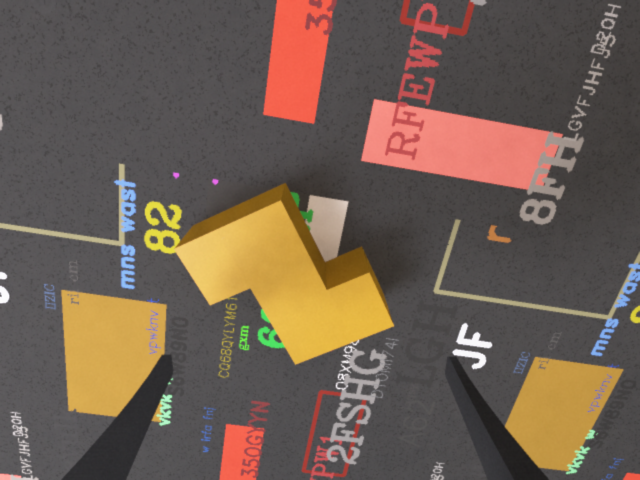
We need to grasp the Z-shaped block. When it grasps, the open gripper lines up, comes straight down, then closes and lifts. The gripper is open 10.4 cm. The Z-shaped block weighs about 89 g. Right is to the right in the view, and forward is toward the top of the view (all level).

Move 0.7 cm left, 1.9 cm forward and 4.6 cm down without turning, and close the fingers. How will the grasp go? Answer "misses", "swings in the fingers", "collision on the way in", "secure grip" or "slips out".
secure grip

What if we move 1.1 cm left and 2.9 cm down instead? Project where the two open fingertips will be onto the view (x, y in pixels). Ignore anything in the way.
(167, 321) and (401, 323)

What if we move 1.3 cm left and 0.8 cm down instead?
(145, 350) and (408, 352)

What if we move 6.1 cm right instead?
(333, 361) and (603, 363)

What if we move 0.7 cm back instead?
(174, 376) and (444, 378)
